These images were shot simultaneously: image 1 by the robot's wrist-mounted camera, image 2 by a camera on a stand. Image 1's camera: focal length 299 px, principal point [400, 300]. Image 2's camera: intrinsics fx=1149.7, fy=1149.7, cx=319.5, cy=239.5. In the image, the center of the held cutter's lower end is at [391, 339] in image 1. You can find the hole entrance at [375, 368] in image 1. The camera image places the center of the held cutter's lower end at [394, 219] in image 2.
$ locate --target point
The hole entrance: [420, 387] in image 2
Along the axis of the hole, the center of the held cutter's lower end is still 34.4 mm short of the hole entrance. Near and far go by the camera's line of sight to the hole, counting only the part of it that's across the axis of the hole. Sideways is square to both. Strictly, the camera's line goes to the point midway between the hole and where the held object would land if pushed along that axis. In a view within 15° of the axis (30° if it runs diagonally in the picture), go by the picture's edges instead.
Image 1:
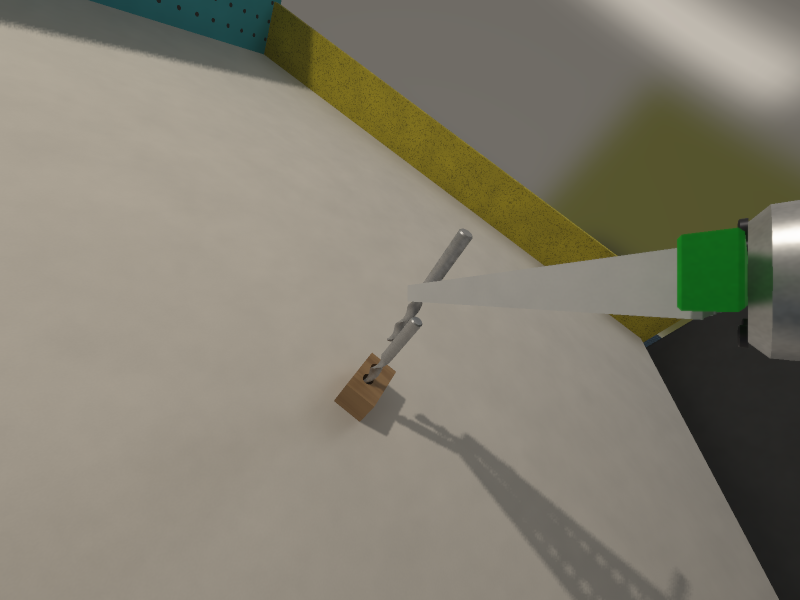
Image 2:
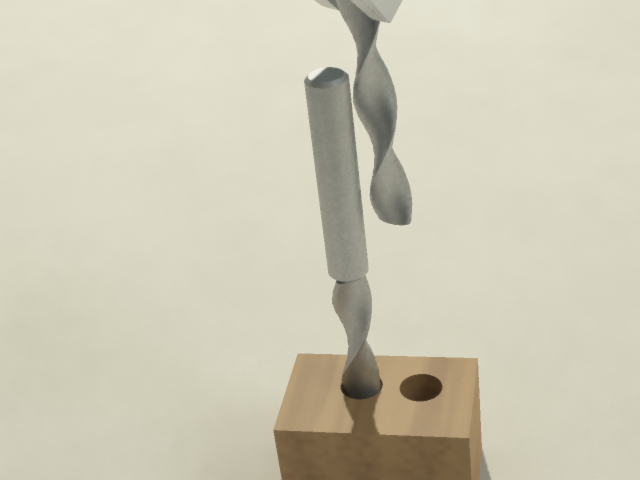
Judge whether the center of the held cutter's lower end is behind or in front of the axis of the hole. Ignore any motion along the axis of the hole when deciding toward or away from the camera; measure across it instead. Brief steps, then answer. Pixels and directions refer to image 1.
Image 1: leading end at [391, 339], hole at [375, 368]
Image 2: leading end at [394, 219], hole at [420, 387]
Let g be the gap along the axis, d the offset away from image 1's camera, and s the offset to the right in image 1
s ≈ -4.5 mm
In image 1 it looks 20.5 mm out along the axis: 0.67 g + 0.74 d + 0.01 s = 20.5
In image 2 it looks 29.8 mm out along the axis: 0.77 g - 0.12 d - 0.62 s = 29.8
Solving: g = 34.5 mm, d = -3.5 mm
Answer: in front

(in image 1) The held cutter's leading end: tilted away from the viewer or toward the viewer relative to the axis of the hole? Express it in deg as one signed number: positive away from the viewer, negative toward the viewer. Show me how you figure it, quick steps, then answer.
If it were straight, the held cutter would be seen about 48° from end-on
It's seen about 44° from end-on
Its top leans 48 - 44 = 4° toward the viewer, so its leading end points away from the viewer
Answer: 4

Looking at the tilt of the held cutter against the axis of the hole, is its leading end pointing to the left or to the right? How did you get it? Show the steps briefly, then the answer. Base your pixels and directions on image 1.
Leading end at [391, 339]
50 mm back along its center line: [429, 286]
If it were straight, that would be at [434, 285]
The difference has a component of 4.1 px to the left
At about 1.85 px/mm, that's 4.1 / 1.85 = 2.2 mm
Its top leans asin(2.2 / 50) = 3° that way, so its leading end points to the right
Answer: right

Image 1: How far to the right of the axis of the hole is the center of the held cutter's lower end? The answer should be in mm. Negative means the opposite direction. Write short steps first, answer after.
Leading end at [391, 339], hole at [375, 368]
Gap along the axis ≈ 34.4 mm
Pushed straight in, it lands at [368, 367]
Its miss has a component of 6.3 px to the left
Scale that way ≈ 1.41 px/mm
Offset = 6.3 / 1.41 = 4.5 mm
Answer: -4.5
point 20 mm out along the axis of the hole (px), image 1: [388, 353]
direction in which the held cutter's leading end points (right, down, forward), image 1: [-0.42, 0.65, 0.63]
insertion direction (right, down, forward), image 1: [-0.49, 0.66, 0.58]
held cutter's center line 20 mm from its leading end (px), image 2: [377, 115]
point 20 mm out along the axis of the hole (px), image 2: [414, 301]
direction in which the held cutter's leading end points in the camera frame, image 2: [0.17, 0.87, 0.47]
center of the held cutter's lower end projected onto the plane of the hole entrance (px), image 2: [407, 371]
